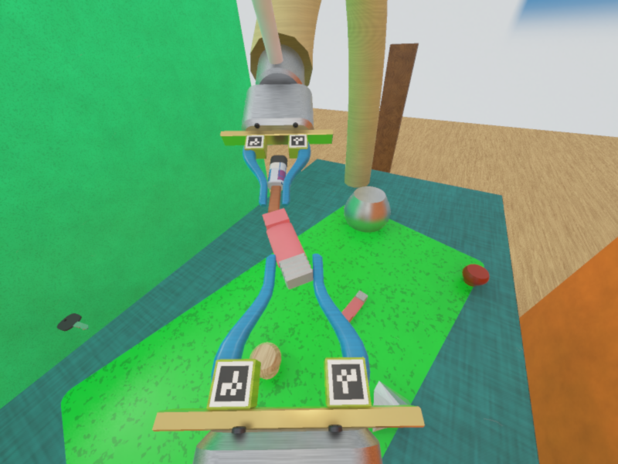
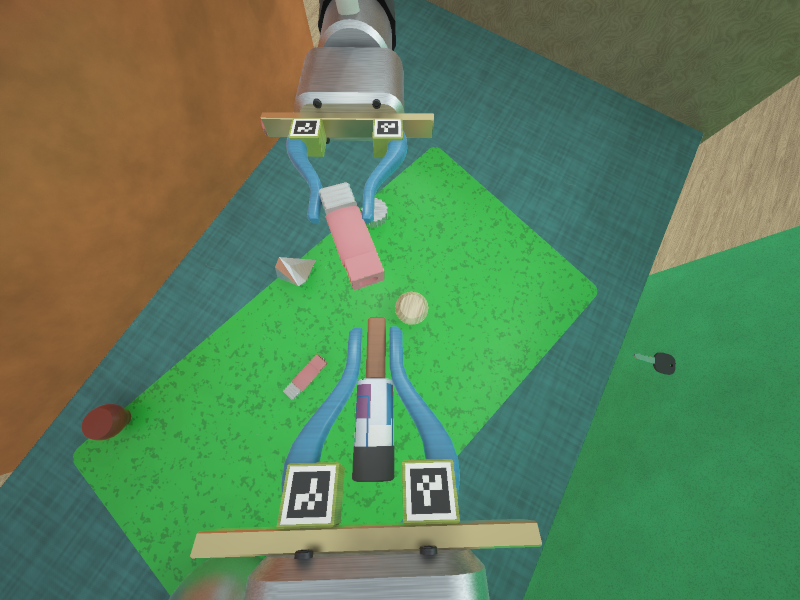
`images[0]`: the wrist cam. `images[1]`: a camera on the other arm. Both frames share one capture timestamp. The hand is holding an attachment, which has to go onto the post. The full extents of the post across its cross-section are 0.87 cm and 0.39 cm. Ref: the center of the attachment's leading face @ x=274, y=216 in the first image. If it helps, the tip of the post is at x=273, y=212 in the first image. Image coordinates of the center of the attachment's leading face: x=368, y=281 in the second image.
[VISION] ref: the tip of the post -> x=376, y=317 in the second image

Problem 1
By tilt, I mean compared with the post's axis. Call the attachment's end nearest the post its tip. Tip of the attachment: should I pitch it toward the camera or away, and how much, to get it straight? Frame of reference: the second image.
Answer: Toward, 4°
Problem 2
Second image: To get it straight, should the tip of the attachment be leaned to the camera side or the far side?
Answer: Lean it 4° to the camera side.
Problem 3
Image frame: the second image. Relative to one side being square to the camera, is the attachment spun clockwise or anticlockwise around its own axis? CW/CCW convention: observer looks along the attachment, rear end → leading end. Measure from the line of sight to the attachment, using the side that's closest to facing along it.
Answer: Anticlockwise
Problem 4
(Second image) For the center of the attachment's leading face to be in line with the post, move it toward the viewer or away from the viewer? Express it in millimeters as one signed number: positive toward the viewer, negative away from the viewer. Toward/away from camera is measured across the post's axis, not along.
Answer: -11.0
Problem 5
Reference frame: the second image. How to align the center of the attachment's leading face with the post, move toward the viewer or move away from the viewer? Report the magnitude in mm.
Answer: Away, 11.0 mm
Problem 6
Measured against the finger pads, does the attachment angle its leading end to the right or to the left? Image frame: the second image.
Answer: Right
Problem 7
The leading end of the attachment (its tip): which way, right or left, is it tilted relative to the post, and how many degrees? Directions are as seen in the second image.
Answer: Right, 21°
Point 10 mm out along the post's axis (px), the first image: x=272, y=222
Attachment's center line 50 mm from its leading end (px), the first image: x=298, y=276
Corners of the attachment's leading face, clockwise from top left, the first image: x=262, y=214, x=284, y=207, x=286, y=218, x=265, y=225
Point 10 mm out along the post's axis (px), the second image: x=377, y=298
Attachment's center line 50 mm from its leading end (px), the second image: x=336, y=197
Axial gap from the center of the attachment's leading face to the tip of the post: 13.5 mm
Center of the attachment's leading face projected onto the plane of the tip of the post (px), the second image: x=367, y=308
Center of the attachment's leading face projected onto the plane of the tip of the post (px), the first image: x=276, y=202
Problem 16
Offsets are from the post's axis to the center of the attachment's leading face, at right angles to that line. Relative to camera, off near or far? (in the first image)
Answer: Near
